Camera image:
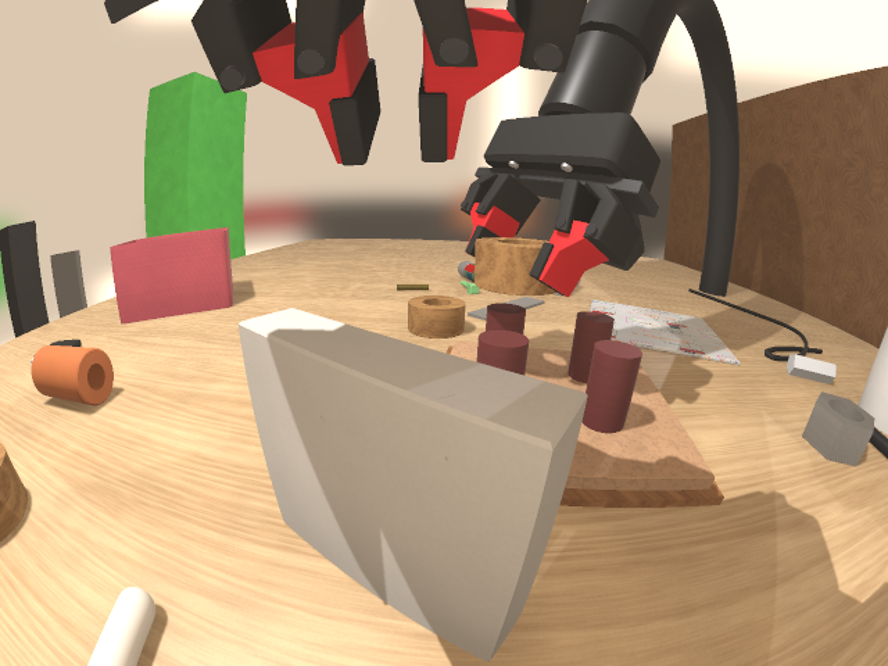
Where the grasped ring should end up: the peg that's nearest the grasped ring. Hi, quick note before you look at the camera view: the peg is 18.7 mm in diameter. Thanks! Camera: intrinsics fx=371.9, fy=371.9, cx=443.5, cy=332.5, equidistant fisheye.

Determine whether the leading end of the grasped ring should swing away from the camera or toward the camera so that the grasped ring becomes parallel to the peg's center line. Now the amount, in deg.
toward, 1°
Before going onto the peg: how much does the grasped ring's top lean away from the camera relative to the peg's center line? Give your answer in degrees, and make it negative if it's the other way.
-1
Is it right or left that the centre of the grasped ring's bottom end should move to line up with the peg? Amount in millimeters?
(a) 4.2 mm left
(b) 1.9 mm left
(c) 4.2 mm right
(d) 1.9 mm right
a
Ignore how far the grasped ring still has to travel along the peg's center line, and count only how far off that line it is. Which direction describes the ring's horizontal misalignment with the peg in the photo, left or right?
Right
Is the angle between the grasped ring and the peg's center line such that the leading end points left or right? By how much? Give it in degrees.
right, 1°
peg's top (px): (506, 308)
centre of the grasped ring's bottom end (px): (517, 285)
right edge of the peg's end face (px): (526, 310)
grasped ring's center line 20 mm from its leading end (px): (519, 242)
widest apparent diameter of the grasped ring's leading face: 86 px
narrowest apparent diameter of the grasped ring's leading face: 18 px
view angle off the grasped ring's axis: 78°
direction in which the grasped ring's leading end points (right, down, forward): [-0.01, 0.94, 0.34]
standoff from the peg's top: 11.5 mm
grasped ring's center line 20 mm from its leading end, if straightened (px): (520, 242)
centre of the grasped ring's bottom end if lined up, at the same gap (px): (508, 284)
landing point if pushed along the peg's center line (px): (515, 308)
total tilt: 2°
